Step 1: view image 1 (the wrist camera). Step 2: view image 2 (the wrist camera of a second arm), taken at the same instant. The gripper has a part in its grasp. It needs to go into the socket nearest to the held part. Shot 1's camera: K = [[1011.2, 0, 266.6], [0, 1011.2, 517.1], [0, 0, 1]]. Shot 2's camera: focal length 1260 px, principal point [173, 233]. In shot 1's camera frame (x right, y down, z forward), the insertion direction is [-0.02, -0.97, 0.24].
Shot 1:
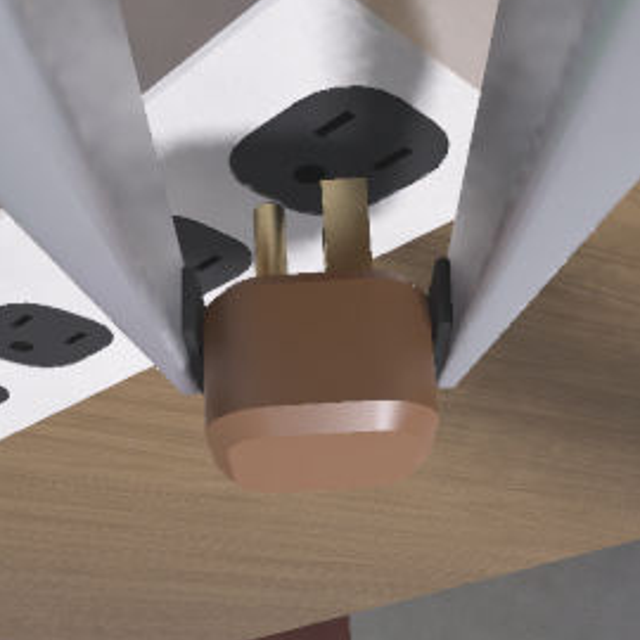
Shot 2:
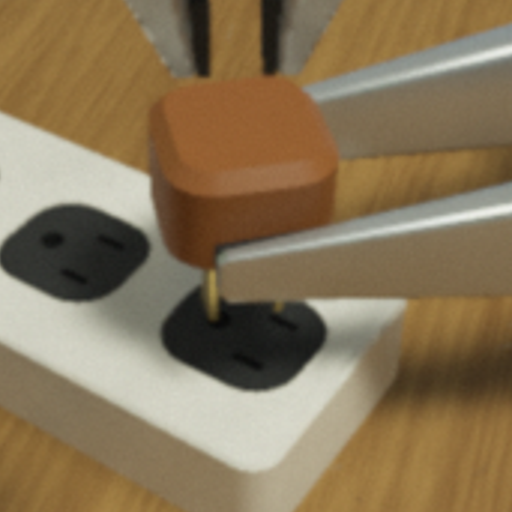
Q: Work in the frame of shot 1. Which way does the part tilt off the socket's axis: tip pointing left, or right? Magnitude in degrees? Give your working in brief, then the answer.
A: Tip at [308, 206]
30 mm back along its center line: [319, 395]
If it were straight, that would be at [314, 397]
The difference has a component of 4.5 px right
At about 7.1 px/mm, that's 4.5 / 7.1 = 0.6 mm
Its back end leans asin(0.6 / 30) = 1° that way, so its tip points left
Final answer: left, 1°
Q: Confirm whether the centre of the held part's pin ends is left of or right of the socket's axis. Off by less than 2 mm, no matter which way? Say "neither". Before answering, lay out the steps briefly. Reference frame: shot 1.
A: Tip at [308, 206], socket at [337, 157]
Gap along the axis ≈ 7.7 mm
Pushed straight in, it lands at [306, 161]
Its miss has a component of 31.4 px left
Scale that way ≈ 6.68 px/mm
Offset = 31.4 / 6.68 = 4.7 mm
Final answer: left
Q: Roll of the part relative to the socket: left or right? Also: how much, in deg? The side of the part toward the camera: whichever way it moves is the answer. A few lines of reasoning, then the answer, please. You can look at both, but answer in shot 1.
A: Across its tip, its midline runs from [253, 210] to [363, 203]
Matched to the socket, that would run from [270, 229] to [349, 182]
So it's rolled about 43° right
Final answer: right, 43°
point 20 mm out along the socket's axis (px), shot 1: [343, 279]
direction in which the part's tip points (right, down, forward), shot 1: [-0.04, -0.96, 0.26]
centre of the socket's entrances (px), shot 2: [243, 331]
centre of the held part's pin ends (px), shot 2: [235, 287]
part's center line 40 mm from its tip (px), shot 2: [241, 122]
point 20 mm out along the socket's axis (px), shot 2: [244, 255]
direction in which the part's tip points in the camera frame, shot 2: [0.01, 0.74, 0.67]
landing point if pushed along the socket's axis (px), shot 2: [235, 315]
